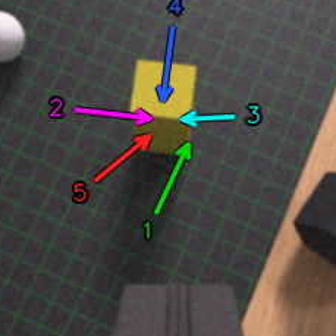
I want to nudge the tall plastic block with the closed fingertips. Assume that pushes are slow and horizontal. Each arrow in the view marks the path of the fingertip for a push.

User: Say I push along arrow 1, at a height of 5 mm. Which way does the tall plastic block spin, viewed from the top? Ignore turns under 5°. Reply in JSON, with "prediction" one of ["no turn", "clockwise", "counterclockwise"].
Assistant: {"prediction": "counterclockwise"}
